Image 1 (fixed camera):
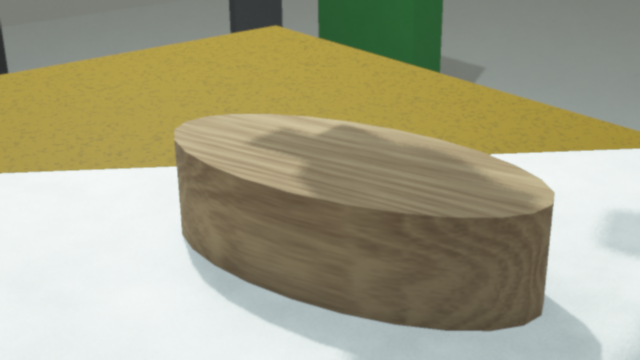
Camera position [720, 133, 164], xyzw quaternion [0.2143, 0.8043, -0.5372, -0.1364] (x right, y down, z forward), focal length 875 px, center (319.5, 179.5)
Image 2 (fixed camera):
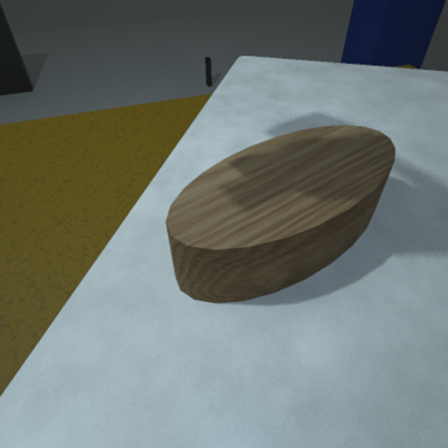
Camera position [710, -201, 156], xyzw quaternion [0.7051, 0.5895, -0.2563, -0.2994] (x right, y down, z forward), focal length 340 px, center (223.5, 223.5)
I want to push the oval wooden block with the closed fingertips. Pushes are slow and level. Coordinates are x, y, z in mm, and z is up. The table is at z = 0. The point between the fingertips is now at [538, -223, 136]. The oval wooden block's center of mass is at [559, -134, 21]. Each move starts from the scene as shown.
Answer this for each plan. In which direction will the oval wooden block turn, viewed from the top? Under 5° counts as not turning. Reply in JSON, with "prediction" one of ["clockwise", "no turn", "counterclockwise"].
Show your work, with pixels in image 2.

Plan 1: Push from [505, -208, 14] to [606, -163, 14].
Center of mass: [289, 202]
Path: [166, 174] to [261, 277]
Looking along the push, its line passes 45 mm right of the center of mass.
Pushing on the right turns it counterclockwise.
Answer: {"prediction": "counterclockwise"}

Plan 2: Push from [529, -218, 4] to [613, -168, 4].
Center of mass: [289, 202]
Path: [154, 208] to [255, 300]
Looking along the push, its line passes 56 mm right of the center of mass.
Pushing on the right turns it counterclockwise.
Answer: {"prediction": "counterclockwise"}

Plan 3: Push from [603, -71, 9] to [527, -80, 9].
Center of mass: [289, 202]
Path: [417, 254] to [345, 179]
Looking along the push, its line passes 58 mm right of the center of mass.
Pushing on the right turns it counterclockwise.
Answer: {"prediction": "counterclockwise"}
